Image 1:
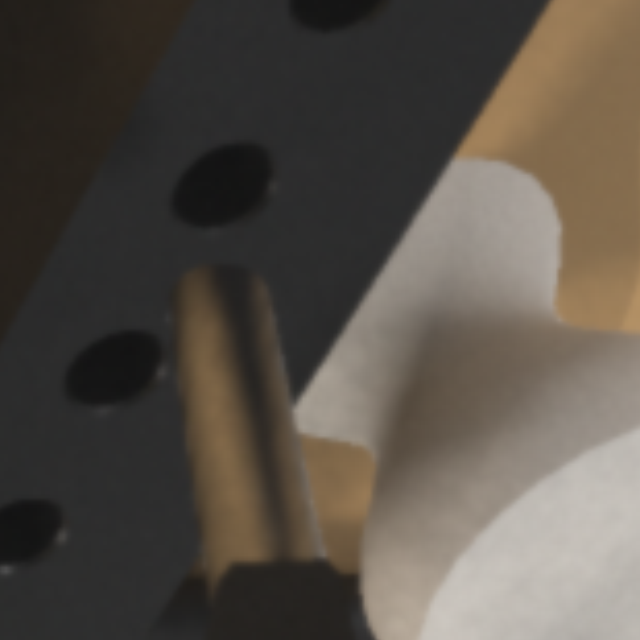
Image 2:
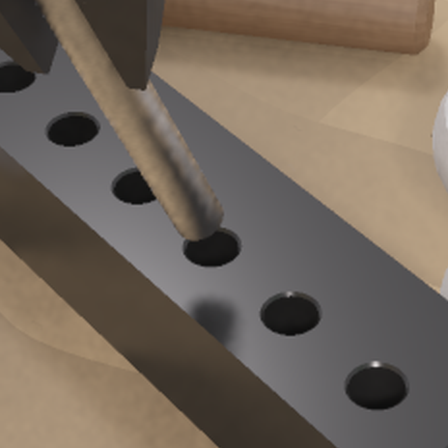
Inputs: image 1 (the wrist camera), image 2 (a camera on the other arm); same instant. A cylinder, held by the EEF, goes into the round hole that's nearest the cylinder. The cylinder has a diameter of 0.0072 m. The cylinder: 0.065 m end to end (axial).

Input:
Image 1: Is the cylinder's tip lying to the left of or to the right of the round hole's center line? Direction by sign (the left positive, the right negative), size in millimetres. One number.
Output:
5.0
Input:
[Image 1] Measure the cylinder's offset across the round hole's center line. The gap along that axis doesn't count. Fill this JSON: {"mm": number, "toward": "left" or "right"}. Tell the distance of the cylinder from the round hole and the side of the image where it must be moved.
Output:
{"mm": 5.0, "toward": "right"}
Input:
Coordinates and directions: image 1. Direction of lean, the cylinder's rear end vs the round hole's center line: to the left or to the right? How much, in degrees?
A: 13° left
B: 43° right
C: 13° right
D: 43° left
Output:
A
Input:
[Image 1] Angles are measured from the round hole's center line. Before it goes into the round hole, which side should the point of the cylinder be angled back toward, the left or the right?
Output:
It should be angled back toward the left.
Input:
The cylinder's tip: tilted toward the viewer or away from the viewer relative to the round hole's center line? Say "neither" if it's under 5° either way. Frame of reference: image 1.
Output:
away
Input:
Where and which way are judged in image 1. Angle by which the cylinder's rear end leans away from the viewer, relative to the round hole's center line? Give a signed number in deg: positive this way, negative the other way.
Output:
-16
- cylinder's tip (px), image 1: (218, 305)
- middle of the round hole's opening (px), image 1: (225, 190)
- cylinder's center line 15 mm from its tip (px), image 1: (241, 439)
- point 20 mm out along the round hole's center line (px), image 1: (347, 368)
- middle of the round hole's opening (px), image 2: (212, 246)
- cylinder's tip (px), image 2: (199, 218)
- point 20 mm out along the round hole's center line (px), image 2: (204, 142)
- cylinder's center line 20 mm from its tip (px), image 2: (151, 138)
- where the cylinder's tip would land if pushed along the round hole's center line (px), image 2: (203, 270)
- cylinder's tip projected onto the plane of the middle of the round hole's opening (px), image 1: (161, 215)
